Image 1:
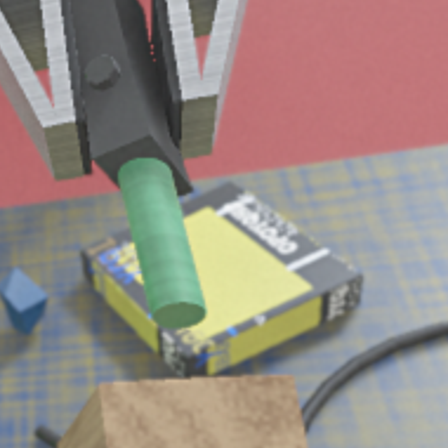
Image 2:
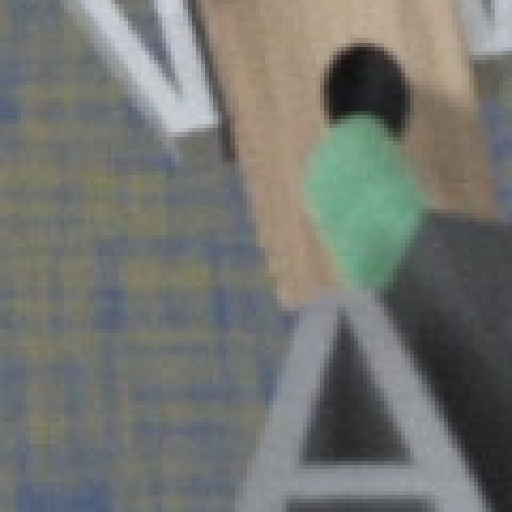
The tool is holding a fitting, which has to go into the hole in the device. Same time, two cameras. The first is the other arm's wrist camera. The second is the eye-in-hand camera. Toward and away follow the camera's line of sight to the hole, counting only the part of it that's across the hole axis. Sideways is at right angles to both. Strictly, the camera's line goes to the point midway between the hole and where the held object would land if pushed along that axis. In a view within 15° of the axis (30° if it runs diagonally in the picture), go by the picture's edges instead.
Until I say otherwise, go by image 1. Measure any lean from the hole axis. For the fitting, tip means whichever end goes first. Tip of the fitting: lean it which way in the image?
Left
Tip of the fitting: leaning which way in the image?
Right
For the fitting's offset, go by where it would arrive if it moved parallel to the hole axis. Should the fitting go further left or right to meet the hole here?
left
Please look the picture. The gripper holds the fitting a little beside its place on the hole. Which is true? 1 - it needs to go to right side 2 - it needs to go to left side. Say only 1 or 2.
2
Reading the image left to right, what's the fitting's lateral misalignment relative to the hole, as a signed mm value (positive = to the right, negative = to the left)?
+4.0 mm
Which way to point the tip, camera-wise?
Away from the camera.
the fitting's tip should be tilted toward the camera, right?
no
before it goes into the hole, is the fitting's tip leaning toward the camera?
yes
